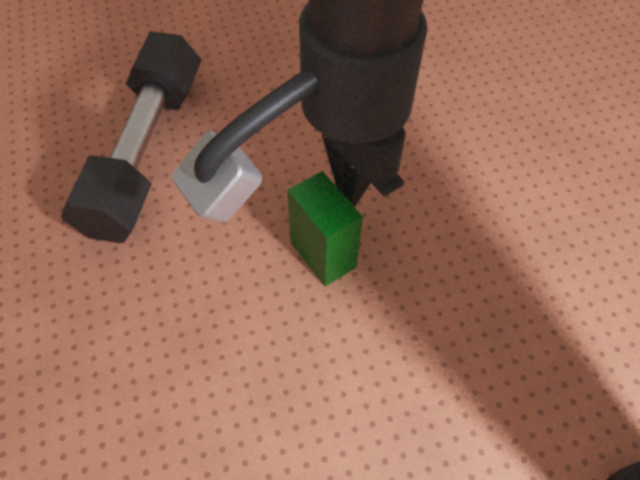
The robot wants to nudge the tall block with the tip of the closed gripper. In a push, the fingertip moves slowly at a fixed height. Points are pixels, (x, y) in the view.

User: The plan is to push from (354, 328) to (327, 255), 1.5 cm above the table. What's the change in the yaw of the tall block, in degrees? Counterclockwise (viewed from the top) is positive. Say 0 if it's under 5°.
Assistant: 0

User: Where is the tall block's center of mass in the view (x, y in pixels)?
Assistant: (323, 230)
